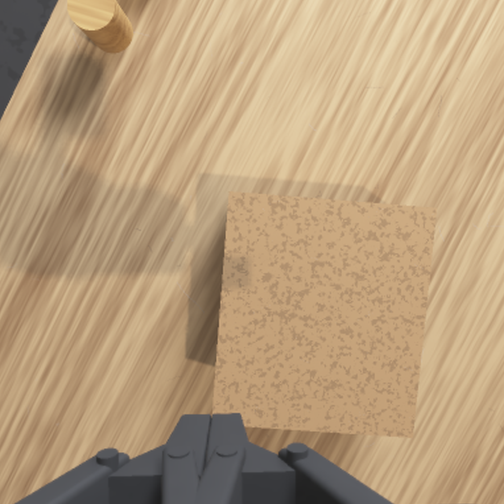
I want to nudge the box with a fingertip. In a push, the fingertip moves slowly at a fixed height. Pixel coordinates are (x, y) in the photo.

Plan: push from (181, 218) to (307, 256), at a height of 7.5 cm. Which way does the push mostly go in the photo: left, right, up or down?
right

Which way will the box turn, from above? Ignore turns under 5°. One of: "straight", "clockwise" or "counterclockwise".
clockwise
